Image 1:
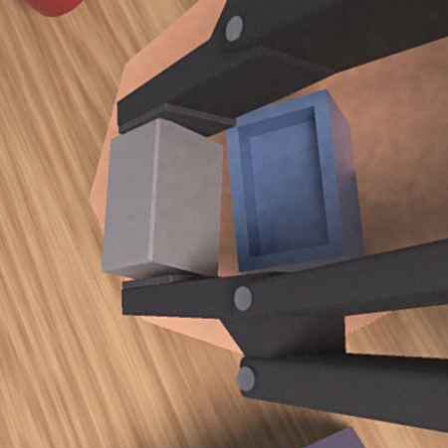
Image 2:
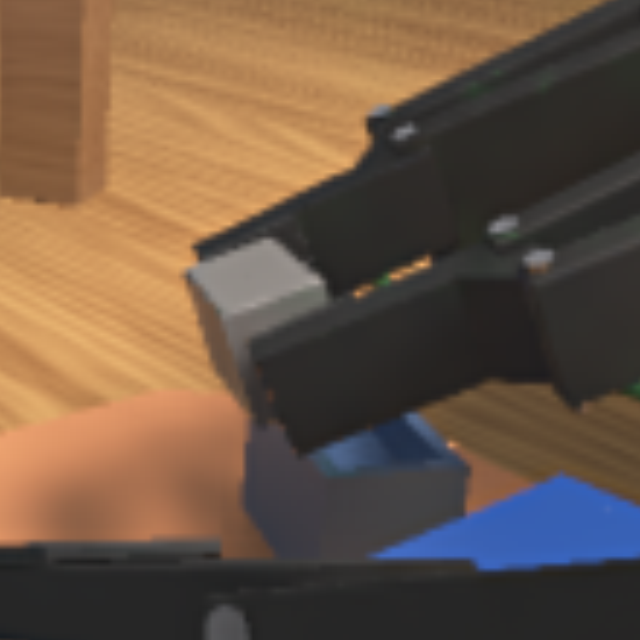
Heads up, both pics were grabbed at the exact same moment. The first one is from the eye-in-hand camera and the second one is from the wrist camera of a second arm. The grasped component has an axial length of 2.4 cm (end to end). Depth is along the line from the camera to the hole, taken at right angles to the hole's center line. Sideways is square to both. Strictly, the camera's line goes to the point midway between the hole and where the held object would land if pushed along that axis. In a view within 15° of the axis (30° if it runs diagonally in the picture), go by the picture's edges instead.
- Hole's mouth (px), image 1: (281, 183)
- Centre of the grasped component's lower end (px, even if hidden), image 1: (195, 218)
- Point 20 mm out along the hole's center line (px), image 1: (256, 163)
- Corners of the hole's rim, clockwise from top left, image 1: (237, 127), (313, 105), (329, 244), (249, 257)
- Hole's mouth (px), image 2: (354, 423)
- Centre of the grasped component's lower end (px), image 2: (281, 383)
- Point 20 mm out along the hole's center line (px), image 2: (364, 332)
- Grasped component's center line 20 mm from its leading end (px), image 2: (253, 290)
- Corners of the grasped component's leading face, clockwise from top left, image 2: (218, 373), (301, 343), (351, 395), (259, 428)
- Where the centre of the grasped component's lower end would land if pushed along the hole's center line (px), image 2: (275, 449)
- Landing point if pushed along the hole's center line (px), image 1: (216, 227)
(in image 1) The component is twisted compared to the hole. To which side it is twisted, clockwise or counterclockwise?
Clockwise
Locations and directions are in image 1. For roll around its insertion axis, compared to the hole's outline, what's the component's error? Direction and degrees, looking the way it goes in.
Clockwise 4°
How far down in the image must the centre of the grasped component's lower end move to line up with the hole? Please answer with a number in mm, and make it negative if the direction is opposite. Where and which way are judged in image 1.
-20
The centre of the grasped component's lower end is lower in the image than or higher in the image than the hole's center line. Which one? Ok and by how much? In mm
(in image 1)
Lower, 20 mm
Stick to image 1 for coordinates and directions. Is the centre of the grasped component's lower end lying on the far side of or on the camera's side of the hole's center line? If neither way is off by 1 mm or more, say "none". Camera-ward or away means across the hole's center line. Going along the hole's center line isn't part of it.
Far side
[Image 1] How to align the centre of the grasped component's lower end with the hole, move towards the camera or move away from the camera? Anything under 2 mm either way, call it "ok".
Towards
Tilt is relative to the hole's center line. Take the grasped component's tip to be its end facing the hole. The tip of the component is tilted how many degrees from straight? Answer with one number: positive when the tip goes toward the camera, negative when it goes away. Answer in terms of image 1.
+19°
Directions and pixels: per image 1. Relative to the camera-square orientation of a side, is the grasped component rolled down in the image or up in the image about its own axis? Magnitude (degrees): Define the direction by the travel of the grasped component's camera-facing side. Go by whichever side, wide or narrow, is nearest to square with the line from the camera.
Up, 24 deg
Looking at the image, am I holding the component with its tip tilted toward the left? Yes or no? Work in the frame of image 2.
No
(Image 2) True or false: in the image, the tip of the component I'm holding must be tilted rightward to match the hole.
False
